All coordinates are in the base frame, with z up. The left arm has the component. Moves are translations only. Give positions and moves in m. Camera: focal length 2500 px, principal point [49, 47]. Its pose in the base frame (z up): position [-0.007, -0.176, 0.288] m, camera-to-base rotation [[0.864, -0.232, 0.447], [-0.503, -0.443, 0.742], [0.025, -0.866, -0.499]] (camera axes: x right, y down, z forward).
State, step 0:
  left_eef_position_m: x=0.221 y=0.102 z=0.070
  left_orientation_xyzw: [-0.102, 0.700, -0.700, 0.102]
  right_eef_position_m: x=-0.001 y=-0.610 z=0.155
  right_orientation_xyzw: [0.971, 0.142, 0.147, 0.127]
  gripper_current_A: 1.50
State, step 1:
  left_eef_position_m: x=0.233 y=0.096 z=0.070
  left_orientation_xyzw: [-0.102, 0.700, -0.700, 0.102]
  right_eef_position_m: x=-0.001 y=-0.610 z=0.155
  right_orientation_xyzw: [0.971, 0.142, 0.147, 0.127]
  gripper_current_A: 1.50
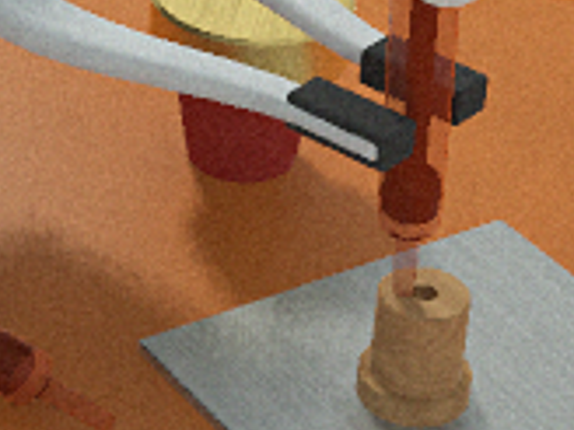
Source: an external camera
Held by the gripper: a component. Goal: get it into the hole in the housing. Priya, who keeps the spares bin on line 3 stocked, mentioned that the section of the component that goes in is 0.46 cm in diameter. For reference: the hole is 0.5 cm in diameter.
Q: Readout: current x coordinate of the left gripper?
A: 0.233

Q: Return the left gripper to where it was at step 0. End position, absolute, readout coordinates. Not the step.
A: x=0.221 y=0.102 z=0.070

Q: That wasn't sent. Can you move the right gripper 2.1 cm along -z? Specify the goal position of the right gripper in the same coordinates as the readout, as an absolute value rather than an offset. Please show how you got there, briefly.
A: Now at x=-0.001 y=-0.610 z=0.155
Move by x=0.000 y=0.000 z=-0.021
x: -0.001 + 0.000 = -0.001
y: -0.610 + 0.000 = -0.610
z: 0.155 - 0.021 = 0.134
=> x=-0.001 y=-0.610 z=0.134
